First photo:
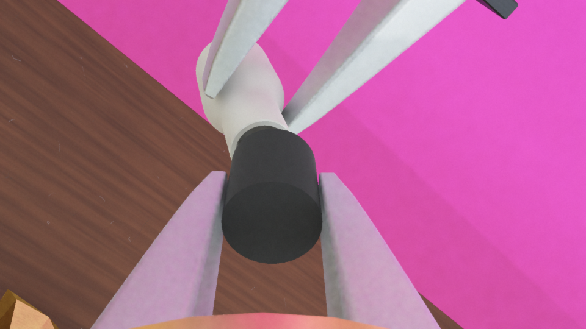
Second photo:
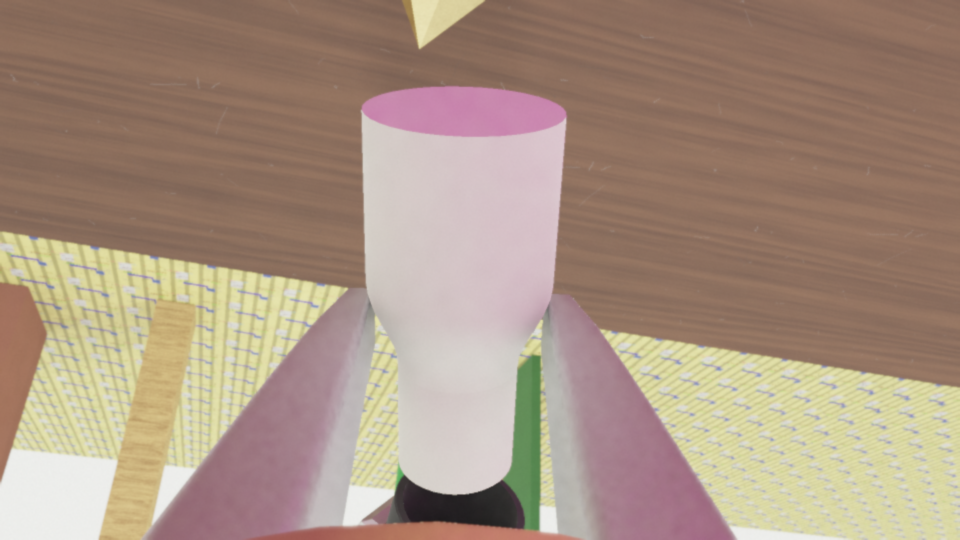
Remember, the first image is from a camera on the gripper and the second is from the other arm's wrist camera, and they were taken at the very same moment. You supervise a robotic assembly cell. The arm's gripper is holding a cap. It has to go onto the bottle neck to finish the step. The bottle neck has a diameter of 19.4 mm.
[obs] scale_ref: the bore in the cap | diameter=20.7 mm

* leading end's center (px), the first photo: (273, 165)
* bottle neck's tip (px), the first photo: (262, 149)
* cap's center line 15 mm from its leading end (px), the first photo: (272, 194)
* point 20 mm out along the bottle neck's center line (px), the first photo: (276, 187)
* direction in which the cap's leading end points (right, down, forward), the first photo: [-0.02, -0.49, 0.87]
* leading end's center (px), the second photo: (460, 505)
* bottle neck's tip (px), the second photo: (455, 458)
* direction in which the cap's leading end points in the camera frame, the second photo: [0.25, -0.85, -0.47]
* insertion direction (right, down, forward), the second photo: [0.03, -0.91, -0.41]
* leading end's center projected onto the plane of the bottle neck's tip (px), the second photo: (462, 461)
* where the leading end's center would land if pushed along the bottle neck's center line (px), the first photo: (267, 148)

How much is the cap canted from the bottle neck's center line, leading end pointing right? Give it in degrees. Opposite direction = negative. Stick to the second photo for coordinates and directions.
12.4

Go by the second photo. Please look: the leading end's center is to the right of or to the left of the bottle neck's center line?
right

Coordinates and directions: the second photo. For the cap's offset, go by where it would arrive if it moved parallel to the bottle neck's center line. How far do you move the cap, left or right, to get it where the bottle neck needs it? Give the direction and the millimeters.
1.2 mm left

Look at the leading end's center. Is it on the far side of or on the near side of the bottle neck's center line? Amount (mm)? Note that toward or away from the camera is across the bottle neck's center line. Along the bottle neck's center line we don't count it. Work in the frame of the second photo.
0.7 mm to the near side

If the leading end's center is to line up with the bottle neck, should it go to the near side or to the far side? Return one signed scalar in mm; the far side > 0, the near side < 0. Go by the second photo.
0.7

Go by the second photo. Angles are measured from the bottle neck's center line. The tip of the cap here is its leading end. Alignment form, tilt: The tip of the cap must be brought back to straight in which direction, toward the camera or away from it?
The tip must be brought back 4.7° away from the camera.

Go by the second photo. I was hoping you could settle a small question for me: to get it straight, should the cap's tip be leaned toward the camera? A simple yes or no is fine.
No
